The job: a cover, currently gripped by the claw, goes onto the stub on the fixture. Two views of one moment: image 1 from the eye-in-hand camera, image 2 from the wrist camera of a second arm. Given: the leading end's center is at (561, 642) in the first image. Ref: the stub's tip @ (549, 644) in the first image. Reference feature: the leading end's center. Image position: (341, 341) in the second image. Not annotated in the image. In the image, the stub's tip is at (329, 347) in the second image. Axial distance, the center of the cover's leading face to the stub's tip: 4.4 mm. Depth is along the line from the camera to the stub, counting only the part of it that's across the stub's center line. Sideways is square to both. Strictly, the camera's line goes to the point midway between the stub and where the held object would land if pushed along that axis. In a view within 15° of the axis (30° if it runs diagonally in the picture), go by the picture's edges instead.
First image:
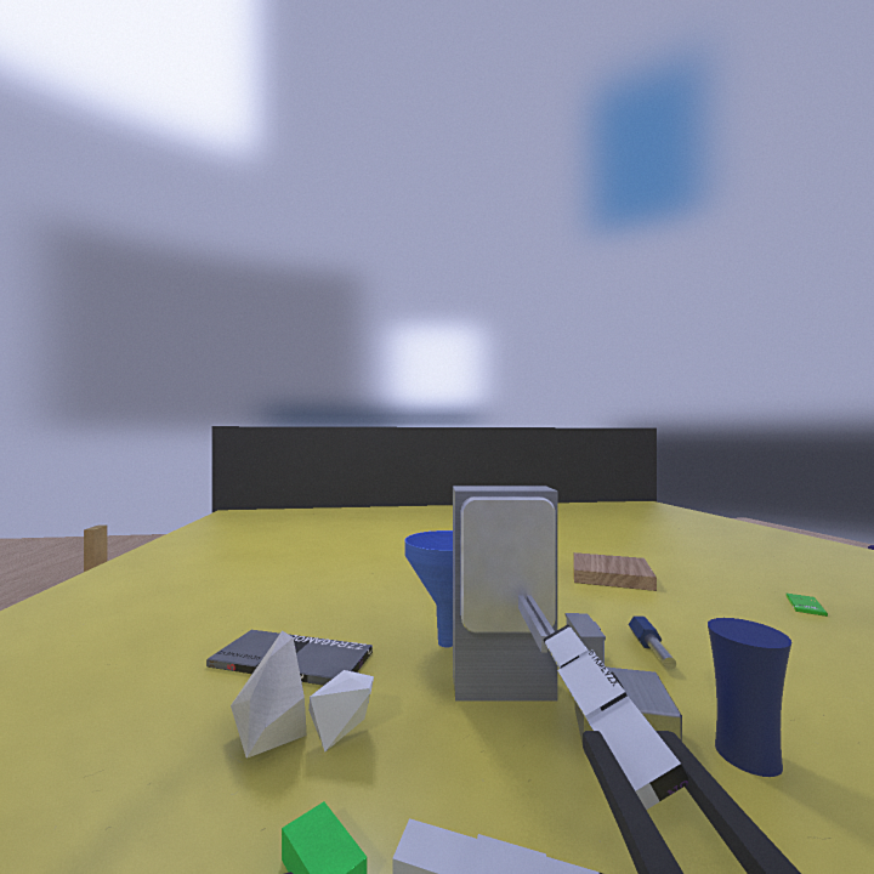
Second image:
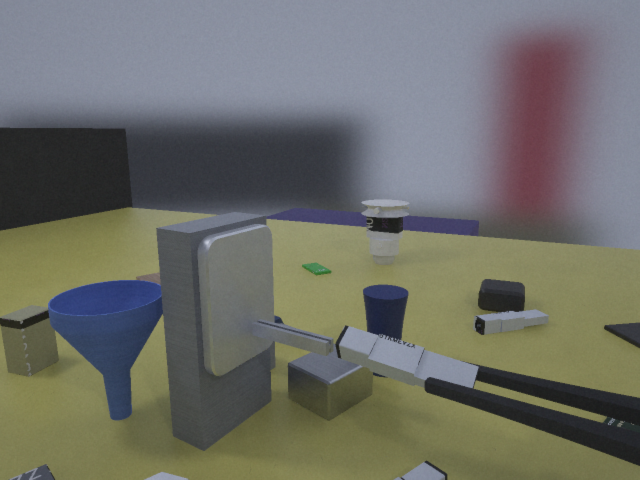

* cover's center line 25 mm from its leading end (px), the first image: (590, 684)
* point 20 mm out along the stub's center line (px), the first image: (564, 670)
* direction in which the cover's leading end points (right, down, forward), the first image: [-0.10, -0.12, 0.99]
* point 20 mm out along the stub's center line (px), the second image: (366, 357)
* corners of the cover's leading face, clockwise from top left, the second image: (345, 324), (347, 339), (337, 358), (334, 343)
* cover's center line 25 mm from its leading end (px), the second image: (389, 357)
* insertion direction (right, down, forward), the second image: [-0.84, -0.12, 0.53]
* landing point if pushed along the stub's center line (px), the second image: (333, 339)
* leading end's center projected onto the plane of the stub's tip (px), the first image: (558, 637)
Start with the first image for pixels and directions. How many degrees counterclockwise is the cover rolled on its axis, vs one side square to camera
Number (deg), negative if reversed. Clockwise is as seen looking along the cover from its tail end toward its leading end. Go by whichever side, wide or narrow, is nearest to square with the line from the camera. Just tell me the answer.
-4.9
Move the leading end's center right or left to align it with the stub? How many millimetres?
4.6 mm left
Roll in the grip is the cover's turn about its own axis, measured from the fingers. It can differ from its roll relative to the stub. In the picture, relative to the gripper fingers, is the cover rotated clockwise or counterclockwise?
It's rotated counterclockwise.
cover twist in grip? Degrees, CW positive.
-29.2°
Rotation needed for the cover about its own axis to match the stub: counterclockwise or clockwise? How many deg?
29.5° clockwise
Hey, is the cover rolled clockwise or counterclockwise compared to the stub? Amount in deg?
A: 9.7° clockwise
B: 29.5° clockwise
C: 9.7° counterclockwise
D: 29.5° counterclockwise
D
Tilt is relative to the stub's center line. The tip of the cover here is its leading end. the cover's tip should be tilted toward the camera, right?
no
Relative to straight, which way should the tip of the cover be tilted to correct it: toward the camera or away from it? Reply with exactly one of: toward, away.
away
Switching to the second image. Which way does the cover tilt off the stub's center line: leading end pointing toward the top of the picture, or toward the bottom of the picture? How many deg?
3.1° up
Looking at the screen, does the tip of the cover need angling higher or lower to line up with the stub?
Lower
